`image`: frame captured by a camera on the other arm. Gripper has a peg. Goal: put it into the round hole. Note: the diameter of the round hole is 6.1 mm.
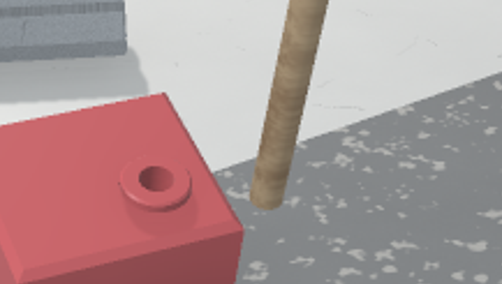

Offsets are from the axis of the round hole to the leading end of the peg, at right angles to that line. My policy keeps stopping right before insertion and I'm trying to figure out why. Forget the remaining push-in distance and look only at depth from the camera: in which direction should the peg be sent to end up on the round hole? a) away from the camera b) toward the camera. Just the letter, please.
a
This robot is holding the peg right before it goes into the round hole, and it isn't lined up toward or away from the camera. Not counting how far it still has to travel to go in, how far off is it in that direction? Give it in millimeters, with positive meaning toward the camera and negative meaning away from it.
+1.8 mm
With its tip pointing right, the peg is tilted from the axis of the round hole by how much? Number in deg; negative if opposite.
-1
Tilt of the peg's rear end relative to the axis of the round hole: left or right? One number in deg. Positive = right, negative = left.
+1
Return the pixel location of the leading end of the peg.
(265,197)
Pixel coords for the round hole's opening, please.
(156,178)
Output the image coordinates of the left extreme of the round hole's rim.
(138,176)
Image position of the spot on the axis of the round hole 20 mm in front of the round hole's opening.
(166,90)
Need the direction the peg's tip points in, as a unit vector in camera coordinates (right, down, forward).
[-0.14, 0.70, 0.70]
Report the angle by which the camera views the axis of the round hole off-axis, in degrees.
45
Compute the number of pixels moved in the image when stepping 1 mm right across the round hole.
5.9
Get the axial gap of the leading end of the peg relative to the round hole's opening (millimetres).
1.2
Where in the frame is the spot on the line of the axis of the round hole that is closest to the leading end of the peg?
(157,174)
